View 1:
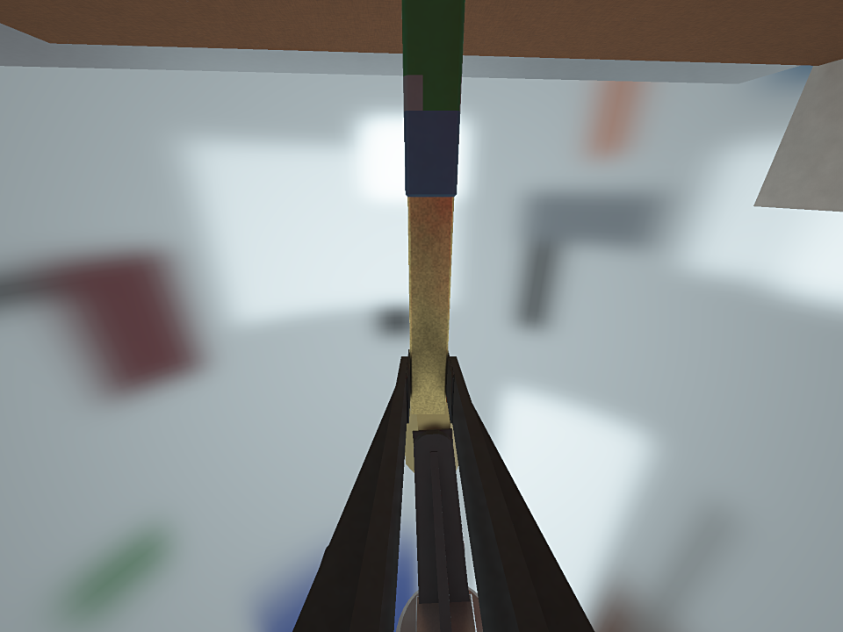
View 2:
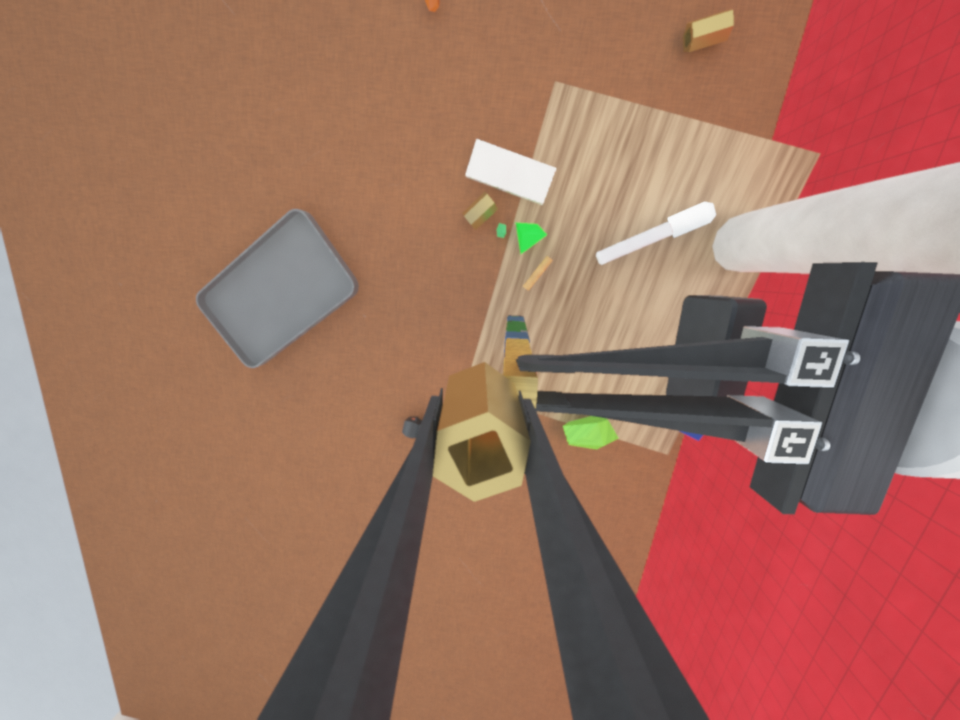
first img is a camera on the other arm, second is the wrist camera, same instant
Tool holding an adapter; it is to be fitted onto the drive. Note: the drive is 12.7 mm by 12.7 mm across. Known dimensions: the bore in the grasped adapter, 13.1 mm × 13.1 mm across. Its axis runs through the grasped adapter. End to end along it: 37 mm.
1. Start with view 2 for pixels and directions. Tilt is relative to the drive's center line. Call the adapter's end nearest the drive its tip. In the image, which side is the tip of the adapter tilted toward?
Left
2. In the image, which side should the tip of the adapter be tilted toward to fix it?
Right
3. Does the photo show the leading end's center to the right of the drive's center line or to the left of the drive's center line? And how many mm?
14 mm left
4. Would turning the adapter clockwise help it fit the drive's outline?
Yes.
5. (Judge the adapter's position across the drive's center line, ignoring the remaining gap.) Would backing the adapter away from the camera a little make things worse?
Yes
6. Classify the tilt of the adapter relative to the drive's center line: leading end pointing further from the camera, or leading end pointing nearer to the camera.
Nearer
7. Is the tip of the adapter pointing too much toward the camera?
Yes
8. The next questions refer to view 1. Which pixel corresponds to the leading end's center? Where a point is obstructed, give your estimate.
(429, 388)
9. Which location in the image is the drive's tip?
(427, 403)
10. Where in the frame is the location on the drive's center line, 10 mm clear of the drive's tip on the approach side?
(427, 423)
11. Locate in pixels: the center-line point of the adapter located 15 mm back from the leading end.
(431, 419)
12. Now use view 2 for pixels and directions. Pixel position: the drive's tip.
(519, 393)
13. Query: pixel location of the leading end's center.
(479, 396)
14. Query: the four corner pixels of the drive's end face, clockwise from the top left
(502, 375), (538, 377), (535, 411), (500, 408)
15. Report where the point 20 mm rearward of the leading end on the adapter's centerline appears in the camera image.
(480, 424)
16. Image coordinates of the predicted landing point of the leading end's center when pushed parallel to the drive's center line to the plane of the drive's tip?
(480, 393)
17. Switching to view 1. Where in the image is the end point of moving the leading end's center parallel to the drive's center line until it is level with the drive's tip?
(429, 382)
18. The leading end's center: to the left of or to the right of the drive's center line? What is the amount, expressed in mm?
0 mm
